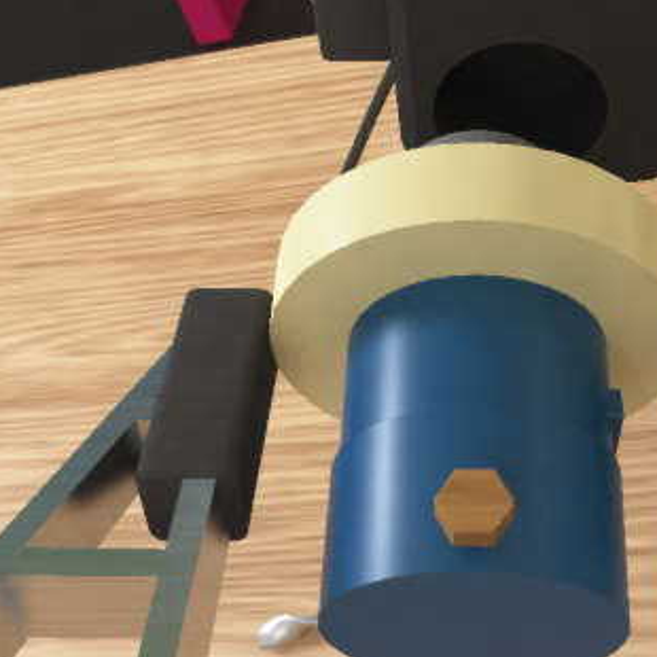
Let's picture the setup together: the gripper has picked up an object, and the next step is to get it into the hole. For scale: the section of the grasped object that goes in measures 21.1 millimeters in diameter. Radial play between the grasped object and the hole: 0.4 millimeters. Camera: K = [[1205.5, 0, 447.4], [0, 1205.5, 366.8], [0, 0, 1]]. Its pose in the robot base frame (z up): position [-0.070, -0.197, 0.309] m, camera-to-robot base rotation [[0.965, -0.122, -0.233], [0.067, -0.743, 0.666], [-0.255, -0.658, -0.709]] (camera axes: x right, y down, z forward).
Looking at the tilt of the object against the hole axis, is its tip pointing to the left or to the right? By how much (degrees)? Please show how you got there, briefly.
Tip at x=479, y=187
50 mm back along its center line: x=474, y=563
If it were straight, that would be at x=467, y=549
The difference has a component of 6.8 px to the right
At about 9.96 px/mm, that's 6.8 / 9.96 = 0.7 mm
Its back end leans asin(0.7 / 50) = 1° that way, so its tip points to the left
So: 1° left

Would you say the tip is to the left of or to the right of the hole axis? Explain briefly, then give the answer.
Tip at x=479, y=187, hole at x=520, y=112
Gap along the axis ≈ 8.3 mm
Pushed straight in, it lands at x=481, y=140
Its miss has a component of 38.5 px to the left
Scale that way ≈ 7.93 px/mm
Offset = 38.5 / 7.93 = 4.9 mm
So: left

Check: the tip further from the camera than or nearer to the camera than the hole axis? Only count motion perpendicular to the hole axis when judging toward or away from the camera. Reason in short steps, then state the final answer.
Tip at x=479, y=187, hole at x=520, y=112
Gap along the axis ≈ 8.3 mm
Pushed straight in, it lands at x=481, y=140
Its miss has a component of 27.7 px further from the camera
Scale that way ≈ 5.95 px/mm
Offset = 27.7 / 5.95 = 4.7 mm
So: further

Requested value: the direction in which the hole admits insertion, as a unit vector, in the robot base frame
[0.00, 0.99, 0.11]

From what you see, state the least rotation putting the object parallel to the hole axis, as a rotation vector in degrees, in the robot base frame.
[-4, 0, 0]

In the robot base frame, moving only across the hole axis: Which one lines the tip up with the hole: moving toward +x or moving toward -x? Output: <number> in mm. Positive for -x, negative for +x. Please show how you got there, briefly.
Move to the right ≈ 4.8 mm, along [0.97, 0.03, -0.24]
Move further from the camera ≈ -4.7 mm, along [-0.24, 0.10, -0.97]
x: 4.8 × 0.97 + -4.7 × -0.24 = 5.8 mm
So: -5.8

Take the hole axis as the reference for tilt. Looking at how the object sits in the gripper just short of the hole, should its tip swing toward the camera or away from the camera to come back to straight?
Its tip should swing 4° away from the camera.

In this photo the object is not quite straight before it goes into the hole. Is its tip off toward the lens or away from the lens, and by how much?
Toward the lens, 4°

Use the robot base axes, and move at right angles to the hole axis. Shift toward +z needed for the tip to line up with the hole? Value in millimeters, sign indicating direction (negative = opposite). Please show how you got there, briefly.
Move to the right ≈ 4.8 mm, along [0.97, 0.03, -0.24]
Move further from the camera ≈ -4.7 mm, along [-0.24, 0.10, -0.97]
z: 4.8 × -0.24 + -4.7 × -0.97 = 3.4 mm
So: 3.4
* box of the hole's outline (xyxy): [433, 43, 607, 174]
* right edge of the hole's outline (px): x=607, y=113
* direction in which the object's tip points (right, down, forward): [0.02, -0.84, 0.54]
